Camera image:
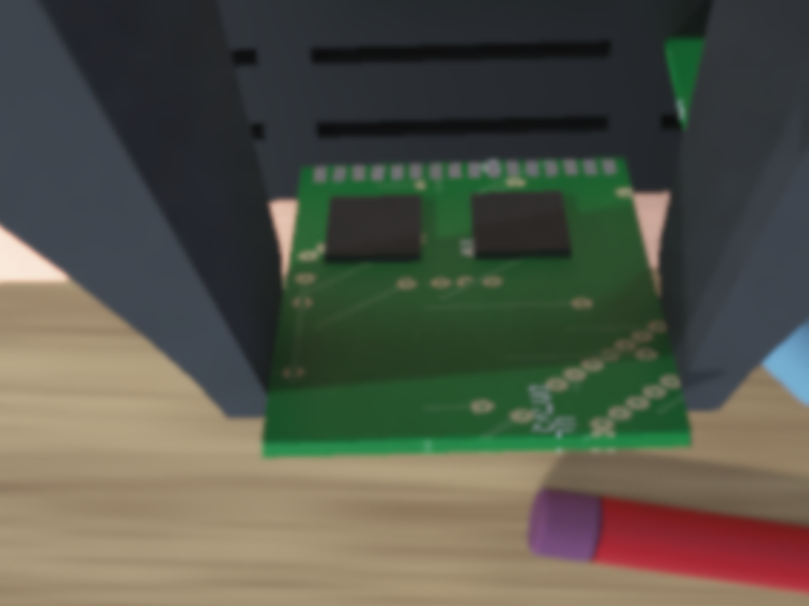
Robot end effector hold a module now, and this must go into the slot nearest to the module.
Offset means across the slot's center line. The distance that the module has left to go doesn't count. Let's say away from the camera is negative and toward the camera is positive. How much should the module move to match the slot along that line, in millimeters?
+2.6 mm
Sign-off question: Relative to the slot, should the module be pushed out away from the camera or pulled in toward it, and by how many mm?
In toward the camera, 2.6 mm
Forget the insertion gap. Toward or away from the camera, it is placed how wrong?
Too far away from the camera
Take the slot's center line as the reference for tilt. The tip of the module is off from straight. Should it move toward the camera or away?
toward
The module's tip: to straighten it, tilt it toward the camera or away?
Toward, by 7.2°.
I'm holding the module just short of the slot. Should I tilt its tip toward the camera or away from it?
Toward the camera.
